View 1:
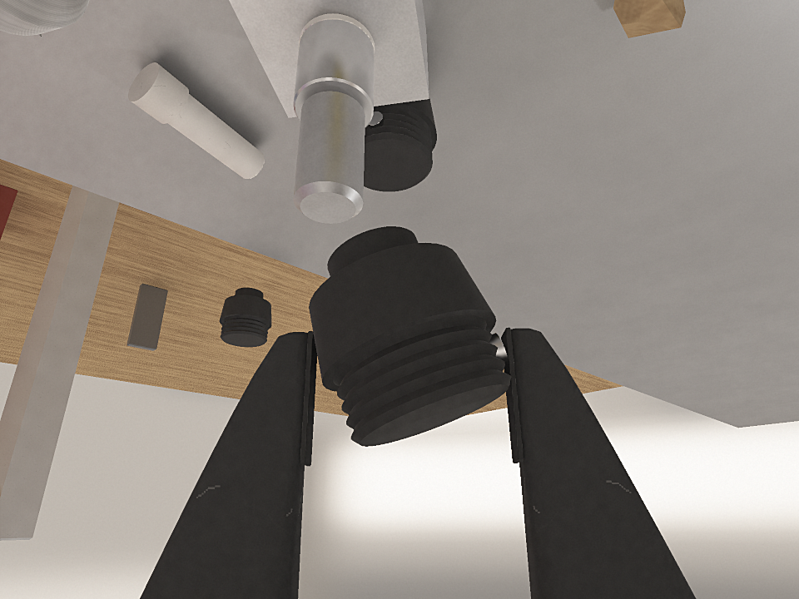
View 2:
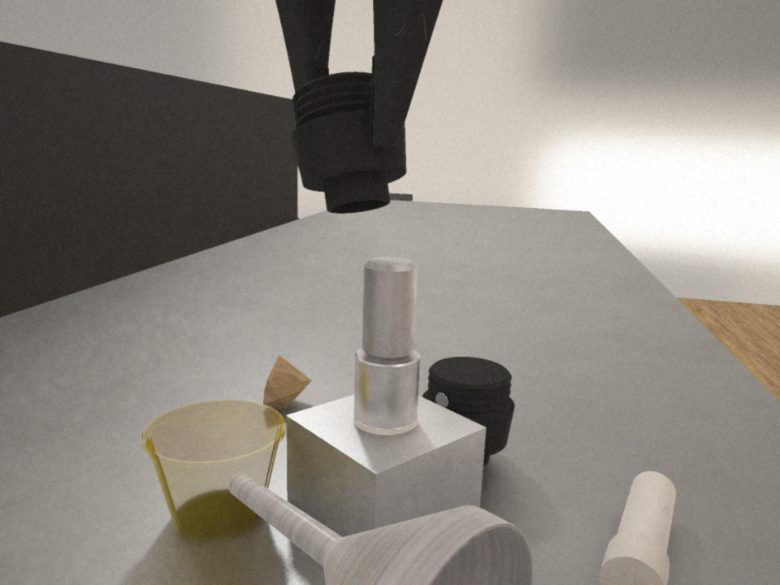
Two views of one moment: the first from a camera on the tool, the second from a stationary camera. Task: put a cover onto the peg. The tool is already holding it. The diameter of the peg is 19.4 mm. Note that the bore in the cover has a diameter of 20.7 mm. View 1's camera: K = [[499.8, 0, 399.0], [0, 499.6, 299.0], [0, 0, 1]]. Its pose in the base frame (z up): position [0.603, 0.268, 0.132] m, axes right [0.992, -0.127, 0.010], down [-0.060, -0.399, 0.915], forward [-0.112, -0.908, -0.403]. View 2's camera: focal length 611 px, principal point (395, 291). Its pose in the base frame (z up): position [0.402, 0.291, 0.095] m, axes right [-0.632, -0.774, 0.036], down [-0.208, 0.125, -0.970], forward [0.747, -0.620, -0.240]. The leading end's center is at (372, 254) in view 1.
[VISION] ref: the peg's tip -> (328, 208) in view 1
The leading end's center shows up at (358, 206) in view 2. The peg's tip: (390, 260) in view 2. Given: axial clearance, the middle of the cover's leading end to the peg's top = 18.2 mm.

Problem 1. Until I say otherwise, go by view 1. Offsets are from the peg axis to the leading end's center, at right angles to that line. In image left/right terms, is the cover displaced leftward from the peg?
No
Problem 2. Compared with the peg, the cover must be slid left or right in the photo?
Left
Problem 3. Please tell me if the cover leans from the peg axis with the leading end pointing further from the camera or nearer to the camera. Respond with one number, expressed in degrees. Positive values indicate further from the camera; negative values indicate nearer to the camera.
2
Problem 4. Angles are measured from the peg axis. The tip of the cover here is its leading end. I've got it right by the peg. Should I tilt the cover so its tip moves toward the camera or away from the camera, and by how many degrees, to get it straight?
Tip toward the camera, 2°
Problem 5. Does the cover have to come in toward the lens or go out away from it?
out
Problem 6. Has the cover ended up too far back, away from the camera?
No
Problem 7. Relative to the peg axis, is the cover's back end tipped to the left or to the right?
right
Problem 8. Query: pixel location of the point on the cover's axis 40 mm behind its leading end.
(429, 403)
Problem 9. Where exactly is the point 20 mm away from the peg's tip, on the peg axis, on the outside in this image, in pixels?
(324, 272)
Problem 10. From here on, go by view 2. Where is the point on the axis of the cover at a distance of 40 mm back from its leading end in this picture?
(343, 99)
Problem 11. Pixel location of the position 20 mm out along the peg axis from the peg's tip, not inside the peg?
(392, 204)
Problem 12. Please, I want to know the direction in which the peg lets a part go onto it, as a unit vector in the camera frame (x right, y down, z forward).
[-0.04, 0.97, 0.24]
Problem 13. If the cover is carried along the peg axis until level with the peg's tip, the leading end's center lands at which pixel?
(357, 255)
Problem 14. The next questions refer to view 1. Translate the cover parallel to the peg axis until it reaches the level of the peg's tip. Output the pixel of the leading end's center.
(373, 194)
